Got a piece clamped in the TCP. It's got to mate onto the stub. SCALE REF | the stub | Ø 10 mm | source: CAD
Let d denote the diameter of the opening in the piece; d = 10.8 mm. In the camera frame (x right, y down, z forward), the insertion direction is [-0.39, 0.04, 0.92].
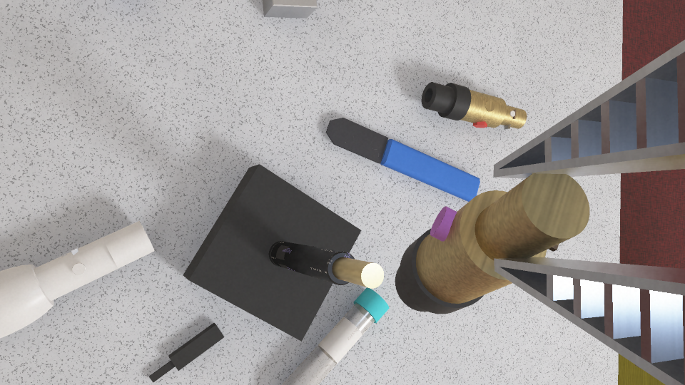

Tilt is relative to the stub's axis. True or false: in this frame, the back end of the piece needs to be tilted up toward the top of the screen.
False
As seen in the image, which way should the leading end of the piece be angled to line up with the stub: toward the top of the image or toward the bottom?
top
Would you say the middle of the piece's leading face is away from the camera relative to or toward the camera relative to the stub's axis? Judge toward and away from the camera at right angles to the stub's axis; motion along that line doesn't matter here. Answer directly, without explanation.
away
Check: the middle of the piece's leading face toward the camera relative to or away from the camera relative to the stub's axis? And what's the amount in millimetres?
4.5 mm away
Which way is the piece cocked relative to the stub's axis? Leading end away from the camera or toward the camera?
away
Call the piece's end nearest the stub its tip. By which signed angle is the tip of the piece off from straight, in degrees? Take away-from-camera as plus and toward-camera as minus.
+15.4°
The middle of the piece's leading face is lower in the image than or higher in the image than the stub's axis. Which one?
higher
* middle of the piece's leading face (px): (421, 283)
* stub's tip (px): (372, 275)
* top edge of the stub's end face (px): (375, 263)
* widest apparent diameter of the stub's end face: 26 px
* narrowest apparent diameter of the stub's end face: 22 px
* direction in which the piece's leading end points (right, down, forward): [-0.20, 0.35, 0.91]
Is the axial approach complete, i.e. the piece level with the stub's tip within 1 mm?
no
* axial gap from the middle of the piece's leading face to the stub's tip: 28.8 mm
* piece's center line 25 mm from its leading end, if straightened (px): (465, 293)
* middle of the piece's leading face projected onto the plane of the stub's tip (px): (383, 274)
